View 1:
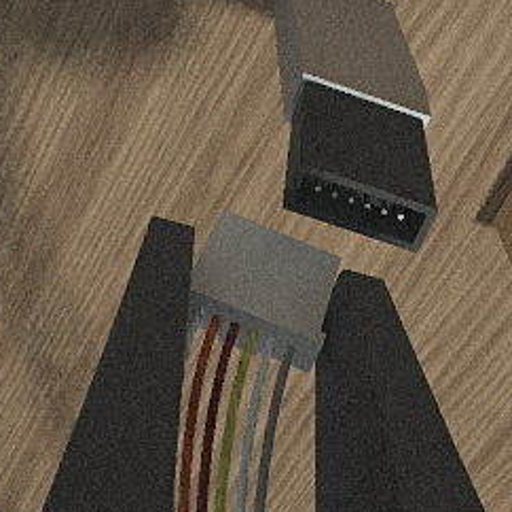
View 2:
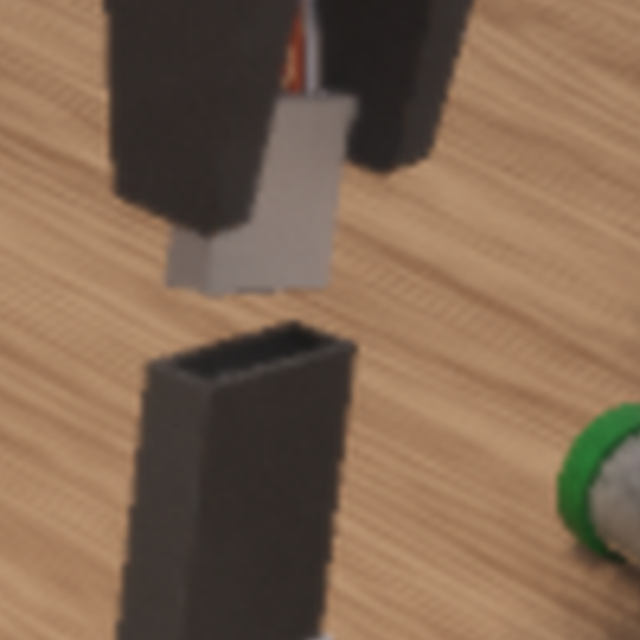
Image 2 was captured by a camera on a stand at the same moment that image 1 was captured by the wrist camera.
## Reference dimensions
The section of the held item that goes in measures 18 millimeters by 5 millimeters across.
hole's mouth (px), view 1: [359, 208]
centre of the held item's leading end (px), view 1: [277, 245]
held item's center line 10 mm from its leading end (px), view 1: [260, 289]
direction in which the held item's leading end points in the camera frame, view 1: [0.23, -0.46, 0.86]
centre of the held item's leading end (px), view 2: [246, 288]
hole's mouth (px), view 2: [253, 353]
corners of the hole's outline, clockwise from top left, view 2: [163, 363], [296, 325], [341, 342], [208, 381]
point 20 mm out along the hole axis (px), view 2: [278, 139]
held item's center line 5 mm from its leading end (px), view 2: [252, 234]
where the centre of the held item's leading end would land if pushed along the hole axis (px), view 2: [244, 305]
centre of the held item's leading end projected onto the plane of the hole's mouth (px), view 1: [278, 238]

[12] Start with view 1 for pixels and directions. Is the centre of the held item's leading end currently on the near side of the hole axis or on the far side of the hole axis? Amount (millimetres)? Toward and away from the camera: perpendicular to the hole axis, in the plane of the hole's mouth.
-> 6 mm to the far side

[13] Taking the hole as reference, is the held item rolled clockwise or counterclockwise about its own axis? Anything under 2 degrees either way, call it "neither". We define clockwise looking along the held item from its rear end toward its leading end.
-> neither

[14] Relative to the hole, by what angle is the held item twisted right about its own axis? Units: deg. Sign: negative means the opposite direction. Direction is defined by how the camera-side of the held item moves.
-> -1

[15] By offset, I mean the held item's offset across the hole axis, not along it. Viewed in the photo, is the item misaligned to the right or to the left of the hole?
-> Left

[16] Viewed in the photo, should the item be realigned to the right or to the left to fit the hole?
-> Right

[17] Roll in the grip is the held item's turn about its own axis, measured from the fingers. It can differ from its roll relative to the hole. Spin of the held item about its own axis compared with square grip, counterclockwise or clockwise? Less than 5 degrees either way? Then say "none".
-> none

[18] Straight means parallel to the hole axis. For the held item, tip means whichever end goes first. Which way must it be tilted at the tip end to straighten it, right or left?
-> left

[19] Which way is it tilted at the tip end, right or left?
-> right
